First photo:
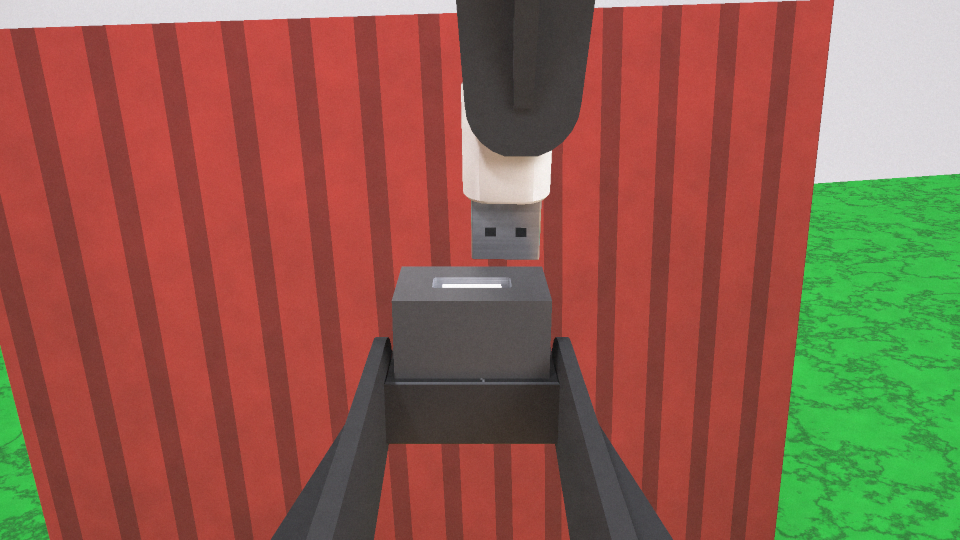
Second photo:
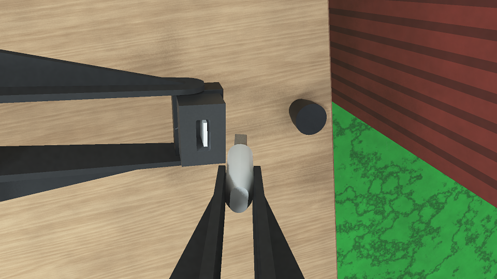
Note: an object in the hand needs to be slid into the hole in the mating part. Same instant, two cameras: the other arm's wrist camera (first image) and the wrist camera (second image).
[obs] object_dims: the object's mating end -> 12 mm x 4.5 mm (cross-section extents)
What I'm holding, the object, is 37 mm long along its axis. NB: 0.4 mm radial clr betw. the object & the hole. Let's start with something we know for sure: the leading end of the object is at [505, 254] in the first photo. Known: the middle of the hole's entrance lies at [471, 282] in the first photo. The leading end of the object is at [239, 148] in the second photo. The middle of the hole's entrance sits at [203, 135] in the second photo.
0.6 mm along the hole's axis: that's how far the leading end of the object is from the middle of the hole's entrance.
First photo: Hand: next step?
Swing the object's rear end 13° away from the viewer, pivoting on its tip. Twist it 3° anticlockwise, as seen from its rear end. Move the object 6 mm to the left and 14 mm toward the viewer. Then slide it straight in.
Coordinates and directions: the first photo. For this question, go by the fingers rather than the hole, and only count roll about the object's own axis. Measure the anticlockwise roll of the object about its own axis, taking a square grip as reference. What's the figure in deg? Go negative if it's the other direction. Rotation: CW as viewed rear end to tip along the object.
-3
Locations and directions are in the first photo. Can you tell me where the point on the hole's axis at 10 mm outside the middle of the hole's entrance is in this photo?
[471, 222]
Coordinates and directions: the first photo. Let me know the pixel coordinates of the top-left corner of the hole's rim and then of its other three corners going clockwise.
[433, 277], [510, 277], [511, 287], [431, 287]
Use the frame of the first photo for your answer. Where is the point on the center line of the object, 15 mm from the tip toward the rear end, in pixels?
[506, 177]
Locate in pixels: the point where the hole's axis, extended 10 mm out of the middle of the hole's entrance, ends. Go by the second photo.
[207, 147]
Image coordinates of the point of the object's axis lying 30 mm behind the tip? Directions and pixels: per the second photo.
[239, 188]
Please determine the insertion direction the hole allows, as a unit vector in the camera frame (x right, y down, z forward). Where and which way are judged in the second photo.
[-0.23, -0.40, 0.89]
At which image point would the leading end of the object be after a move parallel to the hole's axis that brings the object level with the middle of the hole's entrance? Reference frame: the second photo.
[239, 147]
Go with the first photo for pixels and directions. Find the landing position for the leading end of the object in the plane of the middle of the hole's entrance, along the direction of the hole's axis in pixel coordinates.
[505, 257]
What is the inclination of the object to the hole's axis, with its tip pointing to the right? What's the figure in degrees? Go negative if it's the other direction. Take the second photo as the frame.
12
